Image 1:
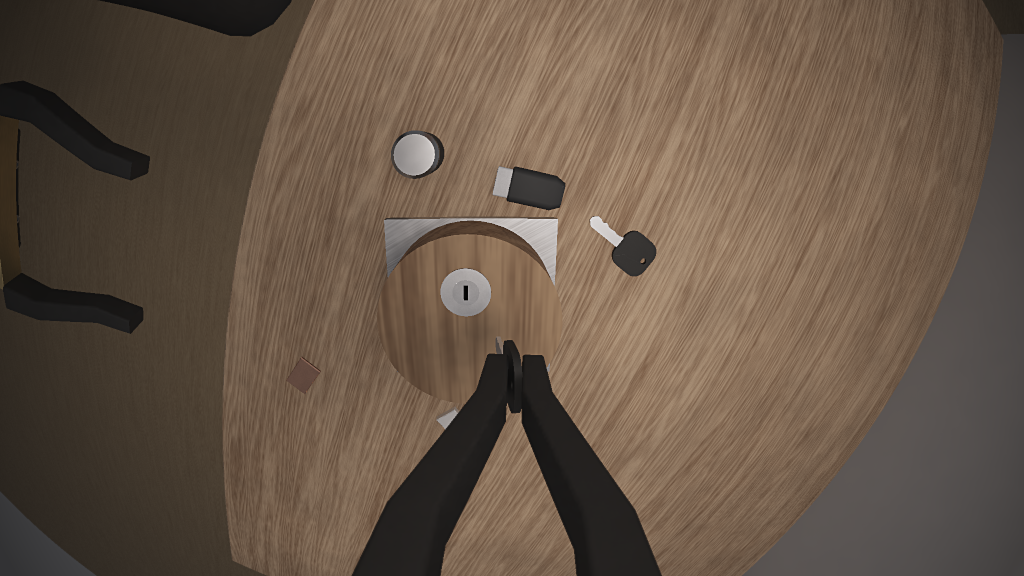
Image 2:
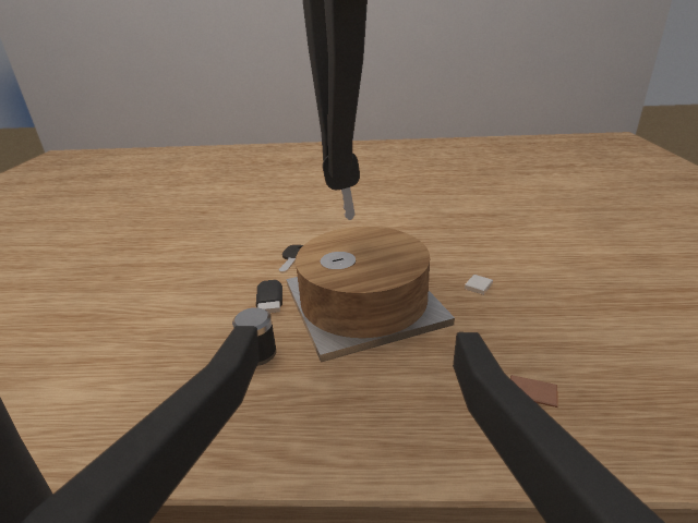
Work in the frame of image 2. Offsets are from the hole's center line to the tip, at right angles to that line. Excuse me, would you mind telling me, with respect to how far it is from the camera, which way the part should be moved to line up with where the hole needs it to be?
Nearer the camera
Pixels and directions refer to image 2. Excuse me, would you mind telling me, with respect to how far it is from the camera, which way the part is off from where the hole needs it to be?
Too far from the camera
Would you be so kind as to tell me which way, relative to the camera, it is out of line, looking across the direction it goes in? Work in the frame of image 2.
Away from the camera
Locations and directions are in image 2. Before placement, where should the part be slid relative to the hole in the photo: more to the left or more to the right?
It should be slid more to the left.
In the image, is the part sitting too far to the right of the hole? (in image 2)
Yes
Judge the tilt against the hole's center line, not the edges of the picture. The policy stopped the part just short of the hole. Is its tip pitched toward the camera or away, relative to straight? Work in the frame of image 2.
Its tip is pitched toward the camera.
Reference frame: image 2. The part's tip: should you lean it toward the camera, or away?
away
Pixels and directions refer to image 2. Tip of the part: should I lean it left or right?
Left.
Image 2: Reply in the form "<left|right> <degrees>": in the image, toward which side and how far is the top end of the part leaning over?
left 7
